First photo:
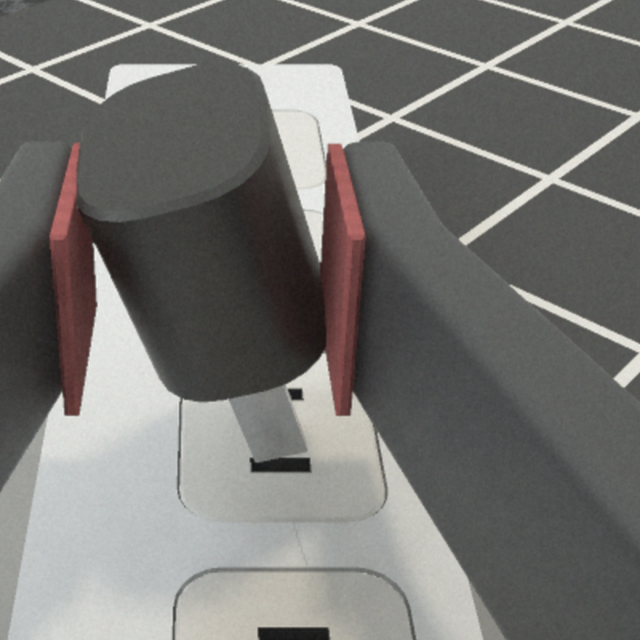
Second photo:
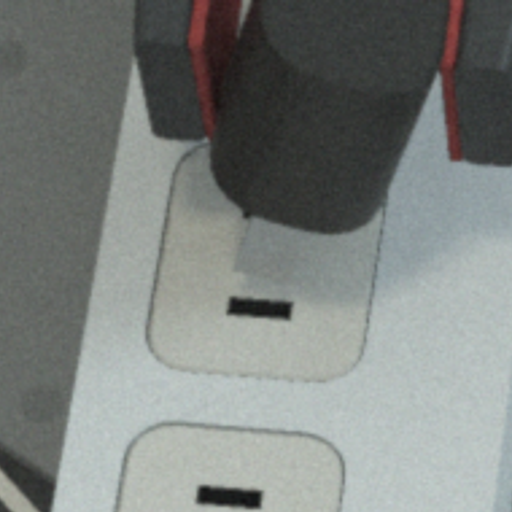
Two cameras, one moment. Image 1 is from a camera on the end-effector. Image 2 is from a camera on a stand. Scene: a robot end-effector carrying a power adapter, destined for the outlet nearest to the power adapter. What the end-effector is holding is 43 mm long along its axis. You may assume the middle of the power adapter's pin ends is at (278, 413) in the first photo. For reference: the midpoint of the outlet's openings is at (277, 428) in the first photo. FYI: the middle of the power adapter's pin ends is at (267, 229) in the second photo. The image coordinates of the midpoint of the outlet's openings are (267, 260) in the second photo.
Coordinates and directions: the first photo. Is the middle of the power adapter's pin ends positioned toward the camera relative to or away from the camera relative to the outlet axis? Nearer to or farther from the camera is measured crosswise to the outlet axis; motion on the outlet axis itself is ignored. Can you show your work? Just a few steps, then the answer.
The first photo: lower end at (278, 413), outlet at (277, 428)
The second photo: lower end at (267, 229), outlet at (267, 260)
Let g be the gap along the axis, d the offset away from the first photo's camera, and s the offset to the right in the first photo
s ≈ 0.0 mm
In the first photo it looks 1.8 mm out along the axis: 0.73 g + 0.68 d = 1.8
In the second photo it looks 3.3 mm out along the axis: 0.54 g - 0.79 d + 0.29 s = 3.3
Solving: g = 3.9 mm, d = -1.5 mm
Answer: toward
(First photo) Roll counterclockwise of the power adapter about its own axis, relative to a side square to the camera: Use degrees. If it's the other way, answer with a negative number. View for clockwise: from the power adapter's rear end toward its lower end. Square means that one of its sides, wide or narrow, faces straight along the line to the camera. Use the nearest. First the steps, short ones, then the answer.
Across its lower end, its midline runs from (253, 418) to (303, 407)
Square to the camera, that would run from (254, 422) to (302, 403)
So it's rolled about 12° clockwise
Answer: -12
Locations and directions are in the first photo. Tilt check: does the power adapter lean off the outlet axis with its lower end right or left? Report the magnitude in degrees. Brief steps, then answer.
Lower end at (278, 413)
30 mm back along its center line: (206, 227)
If it were straight, that would be at (288, 200)
The difference has a component of 80.1 px left
At about 9.49 px/mm, that's 80.1 / 9.49 = 8.4 mm
Its rear end leans asin(8.4 / 30) = 16° that way, so its lower end points right
Answer: right, 16°
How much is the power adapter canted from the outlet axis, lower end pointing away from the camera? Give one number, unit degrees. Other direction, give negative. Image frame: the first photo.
8
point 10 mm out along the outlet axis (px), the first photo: (280, 365)
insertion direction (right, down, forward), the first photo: [0.00, 0.84, 0.54]
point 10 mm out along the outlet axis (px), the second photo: (260, 211)
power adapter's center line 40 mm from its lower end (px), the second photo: (354, 6)
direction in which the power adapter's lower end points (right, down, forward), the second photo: [-0.28, 0.48, 0.83]
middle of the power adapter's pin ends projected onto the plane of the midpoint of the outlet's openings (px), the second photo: (270, 248)
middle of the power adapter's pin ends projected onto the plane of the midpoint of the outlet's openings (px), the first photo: (277, 436)
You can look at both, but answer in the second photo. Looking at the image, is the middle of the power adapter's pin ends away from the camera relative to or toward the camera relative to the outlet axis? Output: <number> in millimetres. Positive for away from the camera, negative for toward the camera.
1.5
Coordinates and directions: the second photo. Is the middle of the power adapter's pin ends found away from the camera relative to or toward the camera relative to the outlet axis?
away
